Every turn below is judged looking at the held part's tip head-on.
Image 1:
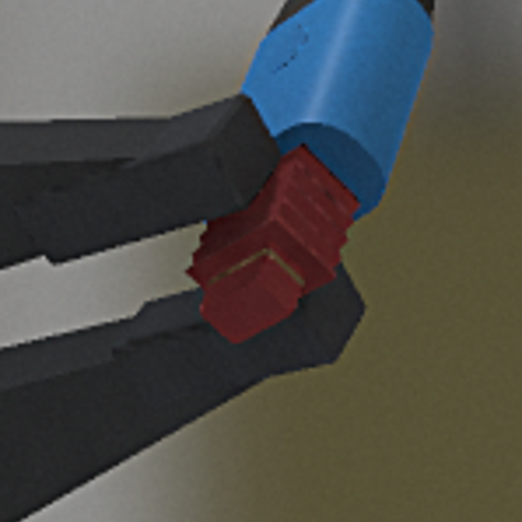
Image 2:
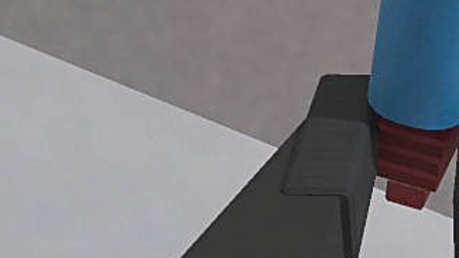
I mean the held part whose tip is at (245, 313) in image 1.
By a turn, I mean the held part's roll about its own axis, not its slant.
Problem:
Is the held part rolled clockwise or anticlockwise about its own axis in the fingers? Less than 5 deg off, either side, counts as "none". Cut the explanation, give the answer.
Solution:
Anticlockwise
